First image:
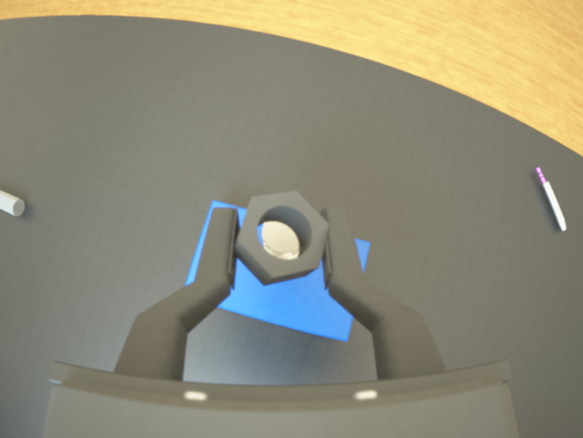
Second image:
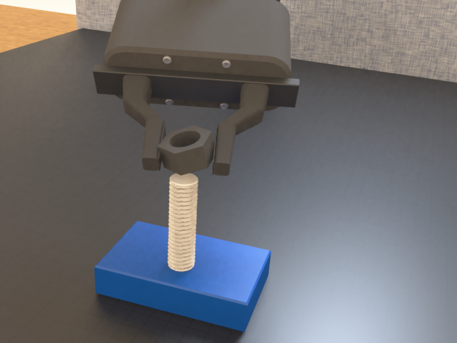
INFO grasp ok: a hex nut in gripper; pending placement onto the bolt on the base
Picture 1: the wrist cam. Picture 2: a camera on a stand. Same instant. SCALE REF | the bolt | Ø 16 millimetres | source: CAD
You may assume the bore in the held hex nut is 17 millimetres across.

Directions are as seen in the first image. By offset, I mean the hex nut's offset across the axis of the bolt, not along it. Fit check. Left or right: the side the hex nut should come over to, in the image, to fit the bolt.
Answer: Right
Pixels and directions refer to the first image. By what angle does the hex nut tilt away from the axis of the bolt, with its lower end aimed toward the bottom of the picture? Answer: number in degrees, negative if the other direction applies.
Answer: +7
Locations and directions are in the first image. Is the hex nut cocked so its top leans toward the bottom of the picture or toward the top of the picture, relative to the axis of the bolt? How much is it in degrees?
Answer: up, 7 degrees
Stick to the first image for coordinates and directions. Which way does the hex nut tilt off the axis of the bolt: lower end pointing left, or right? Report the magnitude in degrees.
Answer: left, 14 degrees
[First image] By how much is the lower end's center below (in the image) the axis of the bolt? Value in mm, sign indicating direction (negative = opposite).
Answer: +6.2
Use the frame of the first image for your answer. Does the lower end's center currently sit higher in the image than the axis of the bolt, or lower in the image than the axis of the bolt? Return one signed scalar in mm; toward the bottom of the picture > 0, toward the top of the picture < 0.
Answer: +6.2
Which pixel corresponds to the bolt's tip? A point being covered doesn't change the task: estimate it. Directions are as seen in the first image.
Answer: (282, 232)
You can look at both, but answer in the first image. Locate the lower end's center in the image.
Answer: (274, 245)
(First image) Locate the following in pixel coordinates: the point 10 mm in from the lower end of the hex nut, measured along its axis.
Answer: (282, 235)
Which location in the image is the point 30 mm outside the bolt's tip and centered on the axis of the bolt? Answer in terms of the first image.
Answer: (283, 208)
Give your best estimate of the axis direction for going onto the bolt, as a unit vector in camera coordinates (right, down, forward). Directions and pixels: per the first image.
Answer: [-0.04, 0.27, 0.96]
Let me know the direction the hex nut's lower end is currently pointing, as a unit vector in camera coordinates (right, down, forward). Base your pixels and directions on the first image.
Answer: [-0.28, 0.37, 0.89]
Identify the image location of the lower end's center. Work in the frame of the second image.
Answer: (190, 160)
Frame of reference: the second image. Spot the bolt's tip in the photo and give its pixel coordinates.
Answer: (183, 178)
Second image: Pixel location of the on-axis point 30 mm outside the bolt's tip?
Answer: (185, 126)
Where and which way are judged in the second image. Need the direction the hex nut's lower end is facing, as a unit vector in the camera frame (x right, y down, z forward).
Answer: [0.18, 0.83, 0.53]
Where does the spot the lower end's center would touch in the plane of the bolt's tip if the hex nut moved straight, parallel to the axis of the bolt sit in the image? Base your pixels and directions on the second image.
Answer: (190, 173)
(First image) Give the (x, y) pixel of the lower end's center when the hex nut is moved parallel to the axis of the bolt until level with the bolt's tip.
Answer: (275, 249)
